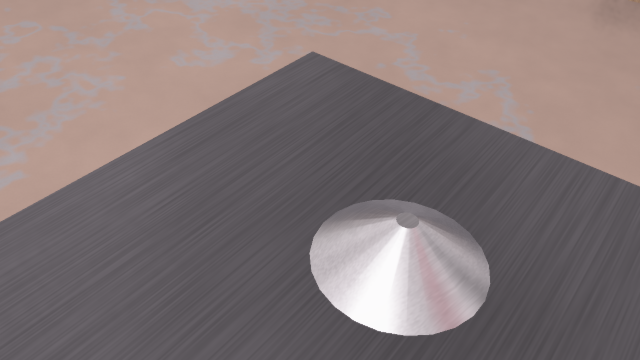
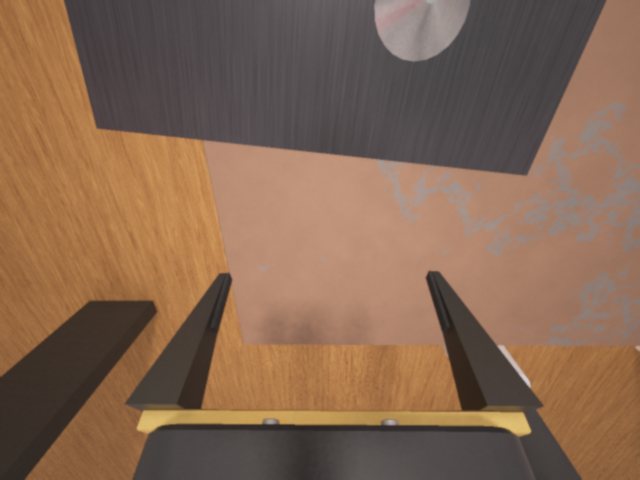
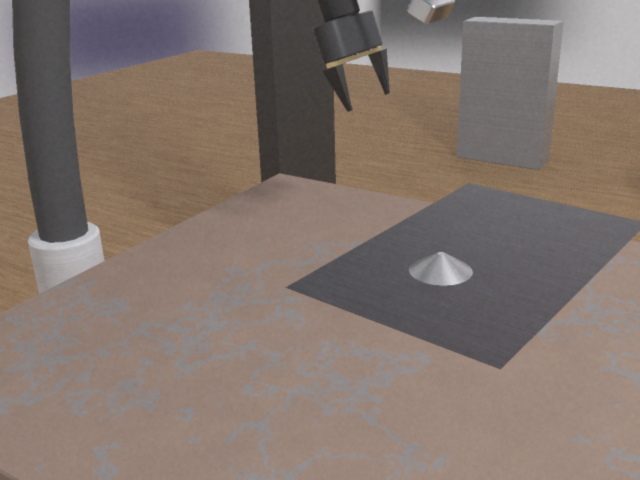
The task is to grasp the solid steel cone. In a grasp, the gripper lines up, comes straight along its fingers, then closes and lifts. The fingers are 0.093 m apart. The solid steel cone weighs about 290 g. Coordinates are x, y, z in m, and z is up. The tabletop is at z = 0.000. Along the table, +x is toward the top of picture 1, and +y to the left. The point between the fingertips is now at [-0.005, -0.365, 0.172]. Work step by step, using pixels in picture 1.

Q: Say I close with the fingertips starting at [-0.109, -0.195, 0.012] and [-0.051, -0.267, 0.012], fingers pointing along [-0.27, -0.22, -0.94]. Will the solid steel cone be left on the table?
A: Open fingertips: [321, 282] and [478, 187]
Their height above the table: 0.012 m
Way in: clear.
The fingers overlap it by 0.011 m from their tips.
They meet a corner or a slope.
That's too steep for friction to hold.
Answer: Yes
